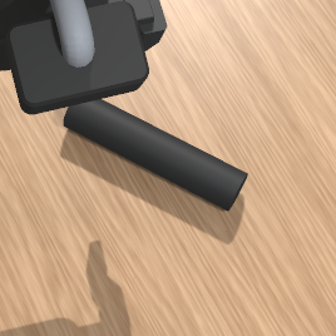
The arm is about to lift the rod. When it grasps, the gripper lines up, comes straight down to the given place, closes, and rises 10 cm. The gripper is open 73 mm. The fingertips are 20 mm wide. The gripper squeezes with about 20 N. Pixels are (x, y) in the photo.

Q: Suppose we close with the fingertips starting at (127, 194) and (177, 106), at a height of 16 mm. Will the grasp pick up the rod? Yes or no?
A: Yes
